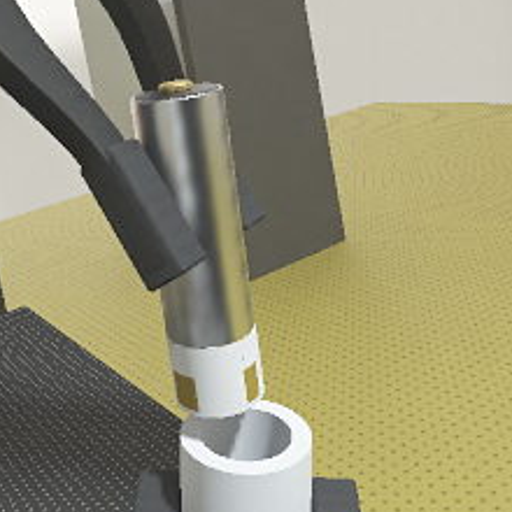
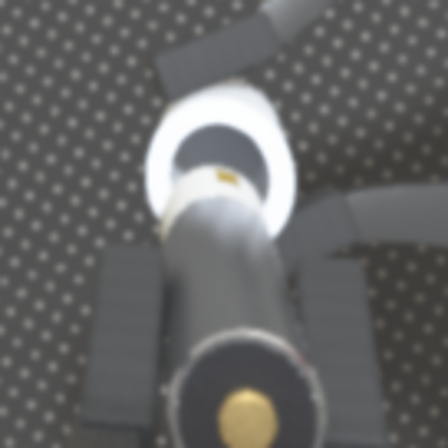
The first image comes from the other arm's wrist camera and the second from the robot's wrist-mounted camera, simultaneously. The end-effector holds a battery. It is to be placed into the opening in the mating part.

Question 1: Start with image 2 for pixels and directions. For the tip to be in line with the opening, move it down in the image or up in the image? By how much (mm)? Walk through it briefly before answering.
Tip at [213, 221], opening at [219, 177]
Gap along the axis ≈ 4.8 mm
Pushed straight in, it lands at [213, 213]
Its miss has a component of 36.8 px down in the image
Scale that way ≈ 7.72 px/mm
Offset = 36.8 / 7.72 = 4.8 mm
So: Up, 4.8 mm
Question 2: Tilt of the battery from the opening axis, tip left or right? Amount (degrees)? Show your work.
Tip at [213, 221]
50 mm back along its center line: [247, 418]
If it were straight, that would be at [206, 348]
The difference has a component of 38.4 px right
At about 10.99 px/mm, that's 38.4 / 10.99 = 3.5 mm
Its tail end leans asin(3.5 / 50) = 4° that way, so its tip points left
So: Left, 4°
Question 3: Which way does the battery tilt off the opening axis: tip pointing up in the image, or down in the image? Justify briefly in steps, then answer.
Tip at [213, 221]
50 mm back along its center line: [247, 418]
If it were straight, that would be at [206, 348]
The difference has a component of 69.5 px down in the image
At about 12.55 px/mm, that's 69.5 / 12.55 = 5.5 mm
Its tail end leans asin(5.5 / 50) = 6° that way, so its tip points up in the image
So: Up
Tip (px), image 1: [220, 394]
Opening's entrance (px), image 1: [245, 433]
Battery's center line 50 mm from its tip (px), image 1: [176, 90]
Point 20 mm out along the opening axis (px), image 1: [245, 312]
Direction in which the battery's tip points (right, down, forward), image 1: [0.14, 0.98, 0.14]
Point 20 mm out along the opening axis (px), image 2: [218, 208]
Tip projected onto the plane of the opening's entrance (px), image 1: [220, 422]
